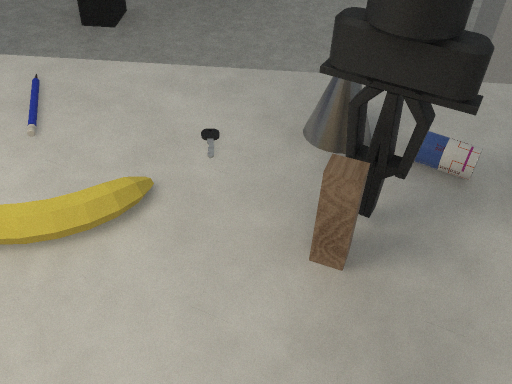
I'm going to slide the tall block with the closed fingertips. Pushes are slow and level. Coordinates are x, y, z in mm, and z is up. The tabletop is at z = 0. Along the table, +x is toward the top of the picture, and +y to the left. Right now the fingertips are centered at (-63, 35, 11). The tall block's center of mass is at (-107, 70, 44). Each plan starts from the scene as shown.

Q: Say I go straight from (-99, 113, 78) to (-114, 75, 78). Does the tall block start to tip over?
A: Yes

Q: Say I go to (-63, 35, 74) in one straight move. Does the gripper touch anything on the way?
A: No
